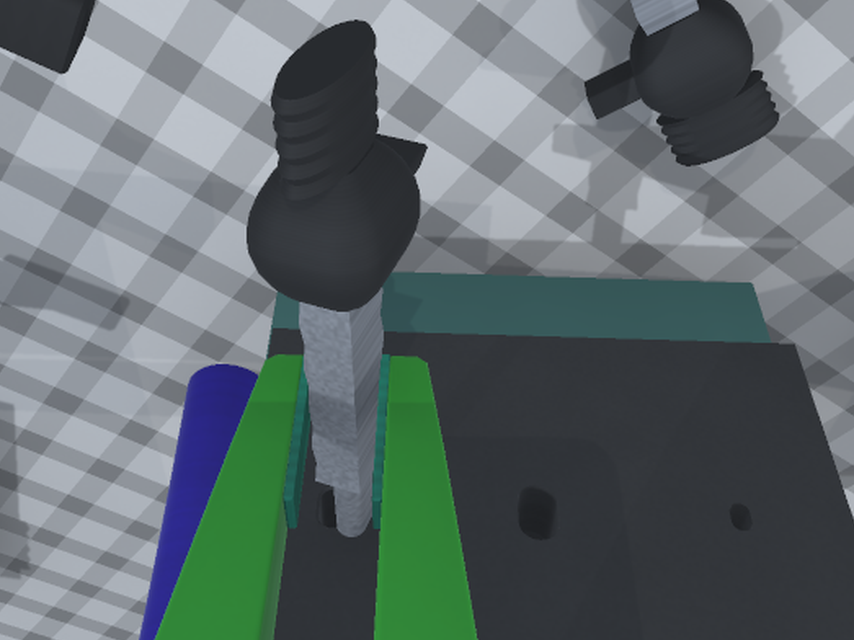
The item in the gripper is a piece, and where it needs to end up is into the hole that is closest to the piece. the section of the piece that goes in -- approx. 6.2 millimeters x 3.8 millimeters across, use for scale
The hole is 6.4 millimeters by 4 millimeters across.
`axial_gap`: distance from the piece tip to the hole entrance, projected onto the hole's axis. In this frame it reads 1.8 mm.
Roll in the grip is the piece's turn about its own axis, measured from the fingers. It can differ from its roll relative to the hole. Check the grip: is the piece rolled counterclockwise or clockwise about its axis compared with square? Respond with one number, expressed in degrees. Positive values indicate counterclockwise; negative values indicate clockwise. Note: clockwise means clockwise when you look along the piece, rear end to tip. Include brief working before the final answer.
Across its tip, its midline runs from (342, 515) to (368, 523)
Square in the fingers, that would run from (341, 519) to (370, 519)
So it's rolled about 20° clockwise
=> -20
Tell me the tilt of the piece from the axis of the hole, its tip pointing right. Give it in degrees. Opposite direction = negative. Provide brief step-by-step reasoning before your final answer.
Tip at (355, 519)
50 mm back along its center line: (334, 198)
If it were straight, that would be at (344, 212)
The difference has a component of 8.9 px left
At about 10.52 px/mm, that's 8.9 / 10.52 = 0.8 mm
Its rear end leans asin(0.8 / 50) = 1° that way, so its tip points right
=> 1
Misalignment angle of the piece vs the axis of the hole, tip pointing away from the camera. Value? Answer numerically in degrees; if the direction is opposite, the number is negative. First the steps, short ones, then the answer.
Tip at (355, 519)
50 mm back along its center line: (334, 198)
If it were straight, that would be at (344, 212)
The difference has a component of 15.0 px away from the camera
At about 6.45 px/mm, that's 15.0 / 6.45 = 2.3 mm
Its rear end leans asin(2.3 / 50) = 3° that way, so its tip points towards the camera
=> -3
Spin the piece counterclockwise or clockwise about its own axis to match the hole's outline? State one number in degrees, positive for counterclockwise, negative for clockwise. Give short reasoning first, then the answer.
Across its tip, its midline runs from (342, 515) to (368, 523)
Matched to the hole, that would run from (341, 519) to (370, 519)
So it's rolled about 20° clockwise
=> 20
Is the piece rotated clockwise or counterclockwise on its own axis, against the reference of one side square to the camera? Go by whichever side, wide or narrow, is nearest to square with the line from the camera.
clockwise
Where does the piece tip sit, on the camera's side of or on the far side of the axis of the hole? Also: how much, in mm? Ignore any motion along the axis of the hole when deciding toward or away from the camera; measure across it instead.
camera's side, 3.5 mm
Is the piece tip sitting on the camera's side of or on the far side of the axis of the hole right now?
camera's side
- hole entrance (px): (334, 506)
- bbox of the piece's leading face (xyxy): [337, 501, 373, 537]
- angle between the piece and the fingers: 90°
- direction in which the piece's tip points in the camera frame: [-0.02, 0.72, 0.69]
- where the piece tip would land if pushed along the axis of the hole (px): (355, 527)
